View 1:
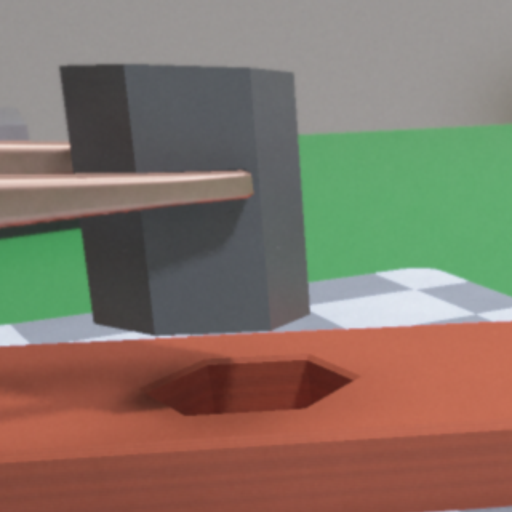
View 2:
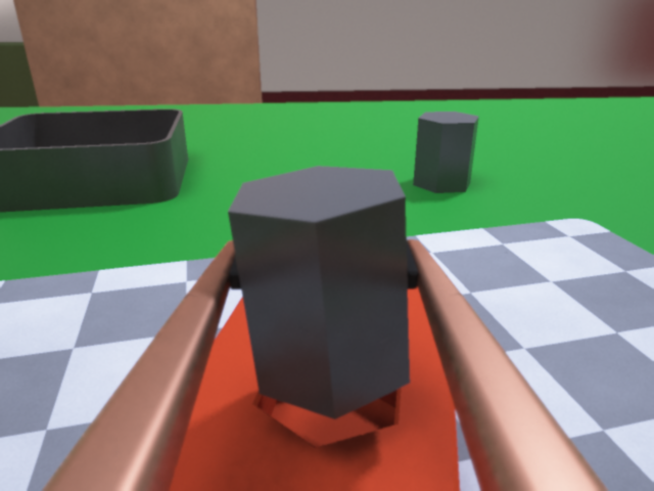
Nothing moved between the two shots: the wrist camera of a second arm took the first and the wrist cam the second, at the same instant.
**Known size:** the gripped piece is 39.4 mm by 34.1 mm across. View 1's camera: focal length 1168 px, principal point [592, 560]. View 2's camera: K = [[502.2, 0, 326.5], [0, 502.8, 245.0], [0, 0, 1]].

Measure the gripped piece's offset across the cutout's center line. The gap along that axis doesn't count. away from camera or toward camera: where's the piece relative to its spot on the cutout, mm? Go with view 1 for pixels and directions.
toward camera, 1.0 mm
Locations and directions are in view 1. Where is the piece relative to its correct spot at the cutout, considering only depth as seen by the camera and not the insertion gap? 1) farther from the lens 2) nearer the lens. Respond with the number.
2
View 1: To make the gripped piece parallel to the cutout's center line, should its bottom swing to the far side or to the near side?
far side
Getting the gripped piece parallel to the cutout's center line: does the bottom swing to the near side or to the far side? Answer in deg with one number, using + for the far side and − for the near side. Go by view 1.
5.1
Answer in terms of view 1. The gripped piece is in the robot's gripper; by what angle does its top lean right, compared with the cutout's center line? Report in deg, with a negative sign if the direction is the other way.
2.4
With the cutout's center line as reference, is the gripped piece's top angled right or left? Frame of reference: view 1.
right
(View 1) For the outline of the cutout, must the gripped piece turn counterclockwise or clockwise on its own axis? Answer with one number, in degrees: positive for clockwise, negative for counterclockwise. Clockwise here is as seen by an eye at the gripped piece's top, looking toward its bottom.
10.9
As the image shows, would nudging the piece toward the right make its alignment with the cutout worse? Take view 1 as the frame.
No
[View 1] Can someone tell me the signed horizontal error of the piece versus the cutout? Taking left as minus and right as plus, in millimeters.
-6.9 mm
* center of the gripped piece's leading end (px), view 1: [205, 319]
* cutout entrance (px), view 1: [251, 382]
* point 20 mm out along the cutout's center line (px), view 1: [238, 280]
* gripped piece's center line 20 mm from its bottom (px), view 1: [194, 209]
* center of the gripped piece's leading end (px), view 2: [333, 361]
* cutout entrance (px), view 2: [331, 385]
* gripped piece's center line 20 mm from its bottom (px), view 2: [326, 289]
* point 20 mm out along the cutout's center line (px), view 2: [331, 322]
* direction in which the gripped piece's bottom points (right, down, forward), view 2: [0.09, 0.92, 0.39]
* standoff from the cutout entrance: 0.0134 m
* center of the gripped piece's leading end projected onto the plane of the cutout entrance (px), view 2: [333, 404]
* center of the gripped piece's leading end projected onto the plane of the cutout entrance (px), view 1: [215, 387]
